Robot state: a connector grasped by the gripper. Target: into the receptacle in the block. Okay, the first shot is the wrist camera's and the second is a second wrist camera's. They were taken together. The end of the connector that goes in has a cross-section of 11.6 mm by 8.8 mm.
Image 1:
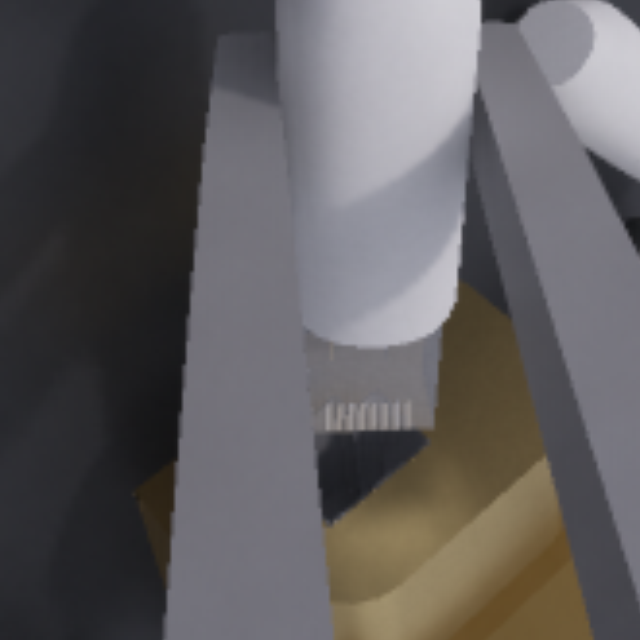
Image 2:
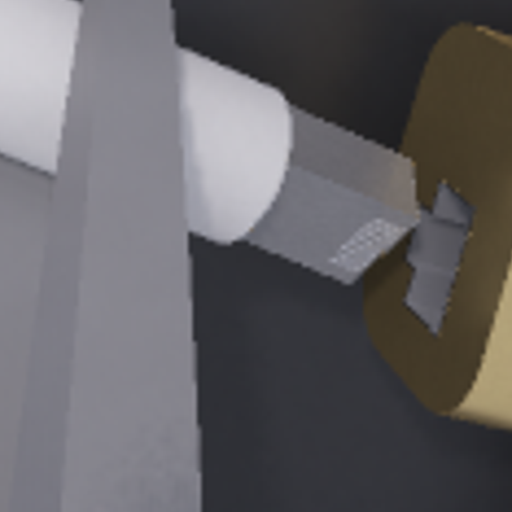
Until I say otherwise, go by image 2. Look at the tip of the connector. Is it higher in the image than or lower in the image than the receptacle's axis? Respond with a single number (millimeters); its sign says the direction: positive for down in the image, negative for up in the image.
-2

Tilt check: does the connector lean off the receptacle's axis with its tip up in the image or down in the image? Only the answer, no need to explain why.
Down

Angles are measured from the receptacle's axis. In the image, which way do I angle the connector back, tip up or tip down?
Tip up

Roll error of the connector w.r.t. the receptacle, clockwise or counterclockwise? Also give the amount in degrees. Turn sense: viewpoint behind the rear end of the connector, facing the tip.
36° clockwise
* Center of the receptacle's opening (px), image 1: (354, 455)
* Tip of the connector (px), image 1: (363, 401)
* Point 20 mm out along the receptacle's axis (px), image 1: (337, 324)
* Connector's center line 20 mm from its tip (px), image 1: (368, 243)
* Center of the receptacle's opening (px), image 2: (439, 256)
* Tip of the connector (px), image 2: (382, 222)
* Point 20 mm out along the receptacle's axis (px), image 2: (258, 209)
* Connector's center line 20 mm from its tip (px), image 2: (207, 147)
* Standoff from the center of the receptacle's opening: 7 mm
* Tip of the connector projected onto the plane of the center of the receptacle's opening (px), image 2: (444, 238)
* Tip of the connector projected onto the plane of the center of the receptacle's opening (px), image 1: (367, 444)

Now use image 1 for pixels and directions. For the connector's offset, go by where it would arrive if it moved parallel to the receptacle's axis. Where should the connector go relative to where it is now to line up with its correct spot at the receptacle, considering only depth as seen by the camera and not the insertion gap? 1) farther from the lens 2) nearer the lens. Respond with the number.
2

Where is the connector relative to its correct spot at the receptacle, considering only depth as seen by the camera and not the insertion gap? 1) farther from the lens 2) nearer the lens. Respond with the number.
1

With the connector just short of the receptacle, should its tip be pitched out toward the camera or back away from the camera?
Back away from the camera

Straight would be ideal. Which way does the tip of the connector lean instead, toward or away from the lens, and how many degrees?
Toward the lens, 4°
